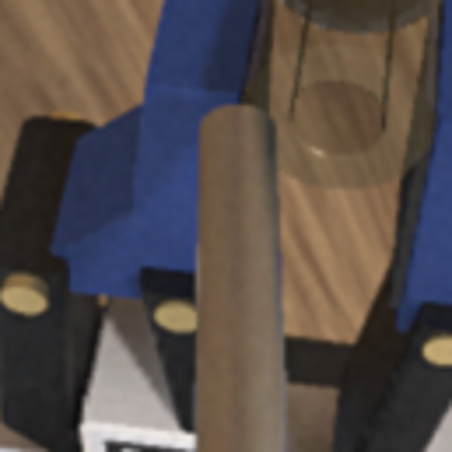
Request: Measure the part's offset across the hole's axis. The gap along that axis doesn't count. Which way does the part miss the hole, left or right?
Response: left
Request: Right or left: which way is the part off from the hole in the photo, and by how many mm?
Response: Left, 7 mm
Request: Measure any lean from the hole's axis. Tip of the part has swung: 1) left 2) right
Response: 1
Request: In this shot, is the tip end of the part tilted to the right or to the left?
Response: It's tilted to the left.
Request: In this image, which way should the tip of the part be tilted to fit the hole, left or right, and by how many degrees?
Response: Right, 8 degrees
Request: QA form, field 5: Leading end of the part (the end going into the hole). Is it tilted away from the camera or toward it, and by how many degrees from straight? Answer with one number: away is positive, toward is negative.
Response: -4°
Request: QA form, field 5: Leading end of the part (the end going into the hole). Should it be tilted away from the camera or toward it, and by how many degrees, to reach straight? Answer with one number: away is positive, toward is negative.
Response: 4°
